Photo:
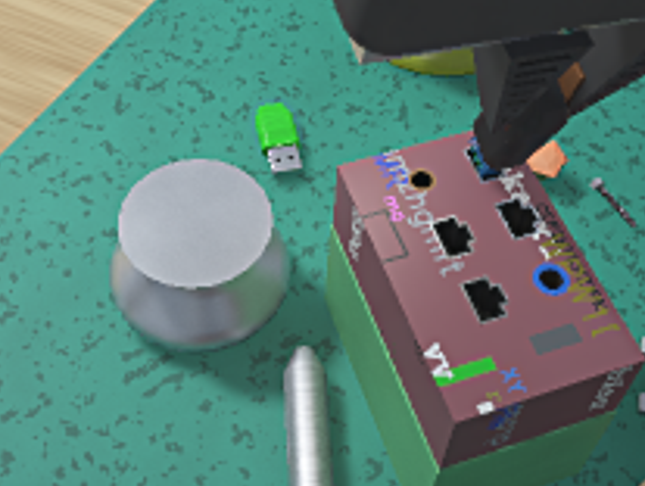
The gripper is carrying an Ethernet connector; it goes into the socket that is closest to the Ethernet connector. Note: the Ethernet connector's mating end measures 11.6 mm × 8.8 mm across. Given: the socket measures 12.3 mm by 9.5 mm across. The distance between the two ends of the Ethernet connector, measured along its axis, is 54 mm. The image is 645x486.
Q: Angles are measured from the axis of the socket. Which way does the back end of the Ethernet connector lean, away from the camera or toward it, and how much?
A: Toward the camera, 17 degrees.

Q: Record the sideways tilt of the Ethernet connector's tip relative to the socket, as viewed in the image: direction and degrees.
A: Left, 12°
